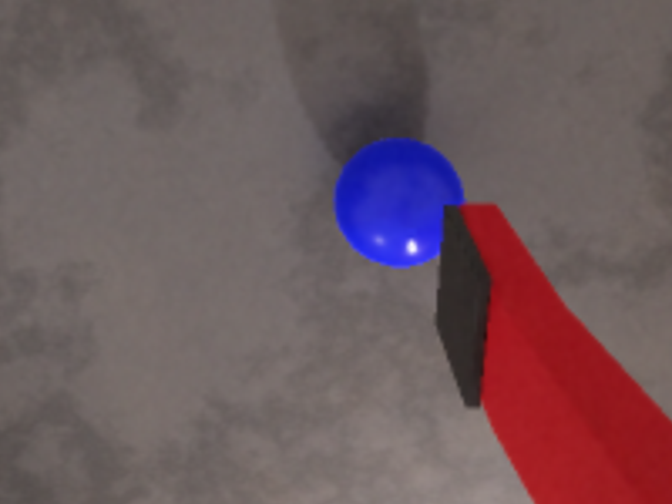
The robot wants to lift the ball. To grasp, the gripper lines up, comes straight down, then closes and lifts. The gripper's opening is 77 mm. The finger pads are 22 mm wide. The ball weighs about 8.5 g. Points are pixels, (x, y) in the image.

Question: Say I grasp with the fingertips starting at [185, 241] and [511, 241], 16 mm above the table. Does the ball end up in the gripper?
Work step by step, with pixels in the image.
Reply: Way in: clear.
The fingers overlap it by 14 mm from their tips.
Width at the pads: 29 mm
Once gripped, the pads press on it about 10° from head-on.
Weight: about 8.5 g
Center of mass: [398, 201], 7 mm horizontally from the middle of where it's gripped
The pads can hold that.
Answer: Yes
